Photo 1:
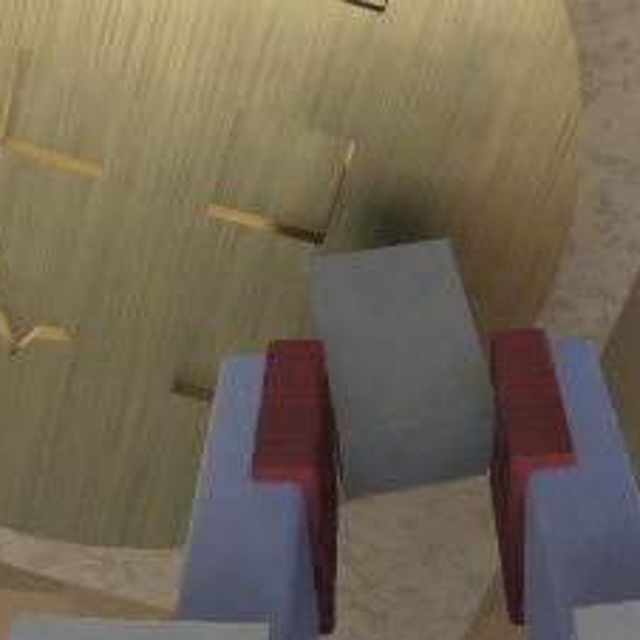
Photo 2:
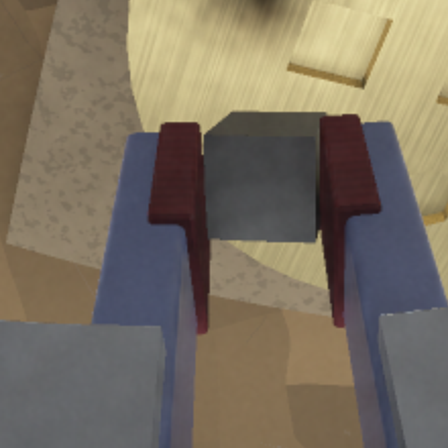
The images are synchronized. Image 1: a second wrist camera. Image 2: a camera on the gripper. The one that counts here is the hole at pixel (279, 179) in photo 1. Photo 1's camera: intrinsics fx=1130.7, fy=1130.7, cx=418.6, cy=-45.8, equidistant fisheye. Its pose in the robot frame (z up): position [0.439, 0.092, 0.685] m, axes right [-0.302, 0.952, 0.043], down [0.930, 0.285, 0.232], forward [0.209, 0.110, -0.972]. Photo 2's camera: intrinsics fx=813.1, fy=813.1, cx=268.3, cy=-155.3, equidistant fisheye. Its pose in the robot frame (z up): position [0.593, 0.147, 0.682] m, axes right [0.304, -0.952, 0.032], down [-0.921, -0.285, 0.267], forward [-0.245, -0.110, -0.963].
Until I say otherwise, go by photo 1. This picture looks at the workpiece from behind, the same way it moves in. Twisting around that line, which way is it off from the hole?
Counterclockwise.

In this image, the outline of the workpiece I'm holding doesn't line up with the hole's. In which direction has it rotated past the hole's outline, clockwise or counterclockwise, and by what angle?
Counterclockwise, 20°.

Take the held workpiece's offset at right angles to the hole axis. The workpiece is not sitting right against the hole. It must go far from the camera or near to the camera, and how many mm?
Far from the camera, by 3.5 mm.

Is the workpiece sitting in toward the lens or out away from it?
in

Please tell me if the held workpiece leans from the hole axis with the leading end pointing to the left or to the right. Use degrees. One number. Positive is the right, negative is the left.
-12

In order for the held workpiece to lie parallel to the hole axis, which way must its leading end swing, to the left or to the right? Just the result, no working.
Right

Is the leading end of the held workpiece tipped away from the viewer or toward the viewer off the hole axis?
Toward

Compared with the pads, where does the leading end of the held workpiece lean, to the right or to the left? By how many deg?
9° left

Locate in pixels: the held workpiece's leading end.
[377, 289]

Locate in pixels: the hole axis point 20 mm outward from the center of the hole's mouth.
[269, 239]

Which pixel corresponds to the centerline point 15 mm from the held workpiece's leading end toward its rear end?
[402, 391]

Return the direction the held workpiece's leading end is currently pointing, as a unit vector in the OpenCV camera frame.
[-0.21, -0.61, 0.76]

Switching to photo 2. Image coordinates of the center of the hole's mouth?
[339, 45]

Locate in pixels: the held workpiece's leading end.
[279, 157]

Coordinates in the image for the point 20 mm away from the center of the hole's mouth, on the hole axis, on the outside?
[350, 94]

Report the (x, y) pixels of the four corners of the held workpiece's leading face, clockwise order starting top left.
[232, 110], [326, 111], [327, 202], [233, 200]

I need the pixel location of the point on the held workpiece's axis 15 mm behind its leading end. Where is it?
[267, 176]

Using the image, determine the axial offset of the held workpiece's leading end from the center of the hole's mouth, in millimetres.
37.5

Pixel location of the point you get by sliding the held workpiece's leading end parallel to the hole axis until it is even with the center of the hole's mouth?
[272, 55]

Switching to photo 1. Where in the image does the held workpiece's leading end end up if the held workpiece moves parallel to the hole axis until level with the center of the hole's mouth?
[375, 166]
